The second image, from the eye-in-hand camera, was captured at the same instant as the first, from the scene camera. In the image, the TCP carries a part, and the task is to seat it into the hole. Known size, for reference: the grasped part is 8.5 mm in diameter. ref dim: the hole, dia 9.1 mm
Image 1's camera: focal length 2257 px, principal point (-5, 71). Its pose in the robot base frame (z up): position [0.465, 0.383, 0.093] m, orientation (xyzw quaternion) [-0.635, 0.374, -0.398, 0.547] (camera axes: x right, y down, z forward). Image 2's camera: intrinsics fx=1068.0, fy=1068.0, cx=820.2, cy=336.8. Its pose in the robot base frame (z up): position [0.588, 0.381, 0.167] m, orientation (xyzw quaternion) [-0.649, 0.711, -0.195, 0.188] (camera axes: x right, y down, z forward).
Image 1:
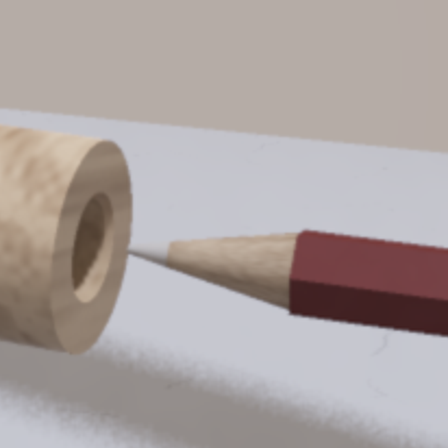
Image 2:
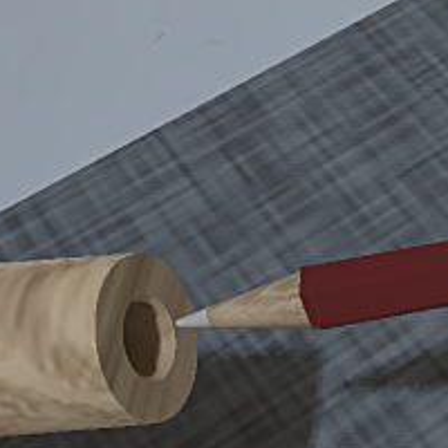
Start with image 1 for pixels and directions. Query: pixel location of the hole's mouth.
(93, 247)
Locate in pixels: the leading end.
(128, 249)
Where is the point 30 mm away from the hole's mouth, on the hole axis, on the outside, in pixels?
(409, 299)
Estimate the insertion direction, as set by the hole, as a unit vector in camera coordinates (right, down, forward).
[-0.91, -0.12, 0.40]
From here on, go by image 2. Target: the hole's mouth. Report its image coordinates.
(150, 338)
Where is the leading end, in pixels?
(177, 323)
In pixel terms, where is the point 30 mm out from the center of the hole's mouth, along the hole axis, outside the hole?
(405, 317)
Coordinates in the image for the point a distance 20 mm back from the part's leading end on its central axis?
(348, 292)
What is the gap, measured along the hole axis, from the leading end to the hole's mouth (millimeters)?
3
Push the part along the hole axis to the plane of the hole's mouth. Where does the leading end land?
(153, 325)
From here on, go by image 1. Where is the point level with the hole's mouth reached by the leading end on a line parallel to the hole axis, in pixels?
(100, 244)
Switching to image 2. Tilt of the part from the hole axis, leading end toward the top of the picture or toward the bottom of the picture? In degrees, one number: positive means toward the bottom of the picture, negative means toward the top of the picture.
6
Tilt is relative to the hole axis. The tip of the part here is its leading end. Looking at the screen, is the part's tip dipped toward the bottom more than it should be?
Yes
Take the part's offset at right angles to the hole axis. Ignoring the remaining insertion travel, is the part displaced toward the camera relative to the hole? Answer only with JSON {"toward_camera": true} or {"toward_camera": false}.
{"toward_camera": false}
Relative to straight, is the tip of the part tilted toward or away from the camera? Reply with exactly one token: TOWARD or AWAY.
TOWARD
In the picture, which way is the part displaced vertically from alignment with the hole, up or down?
Up
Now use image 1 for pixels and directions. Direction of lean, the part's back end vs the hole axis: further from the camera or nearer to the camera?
further
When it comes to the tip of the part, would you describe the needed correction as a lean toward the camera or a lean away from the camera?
Away
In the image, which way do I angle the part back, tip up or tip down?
Tip up
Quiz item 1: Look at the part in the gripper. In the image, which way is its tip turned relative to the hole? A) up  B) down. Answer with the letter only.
B
